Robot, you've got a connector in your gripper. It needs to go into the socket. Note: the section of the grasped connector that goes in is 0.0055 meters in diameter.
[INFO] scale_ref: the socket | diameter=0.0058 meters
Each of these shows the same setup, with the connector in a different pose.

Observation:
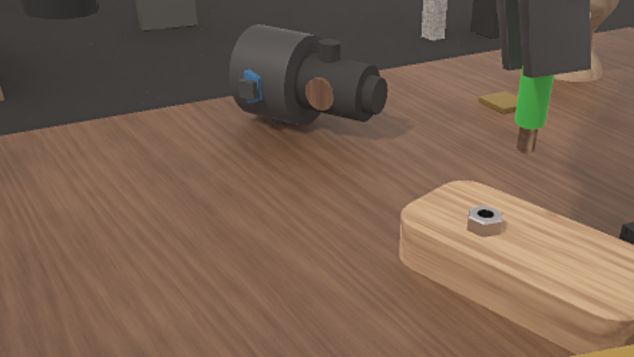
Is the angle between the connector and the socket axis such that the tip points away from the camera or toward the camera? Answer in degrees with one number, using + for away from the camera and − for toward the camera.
+13

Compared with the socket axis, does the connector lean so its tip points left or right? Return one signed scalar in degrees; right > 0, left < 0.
0

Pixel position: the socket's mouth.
[485, 213]

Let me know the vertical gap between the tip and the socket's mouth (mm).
25 mm

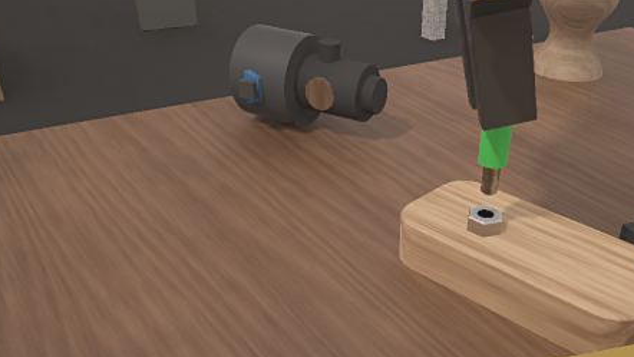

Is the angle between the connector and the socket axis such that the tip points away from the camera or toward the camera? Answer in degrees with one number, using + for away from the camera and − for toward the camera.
0

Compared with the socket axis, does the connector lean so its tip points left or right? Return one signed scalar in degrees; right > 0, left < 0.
0

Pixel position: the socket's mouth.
[485, 213]

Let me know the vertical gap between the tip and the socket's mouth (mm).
8 mm
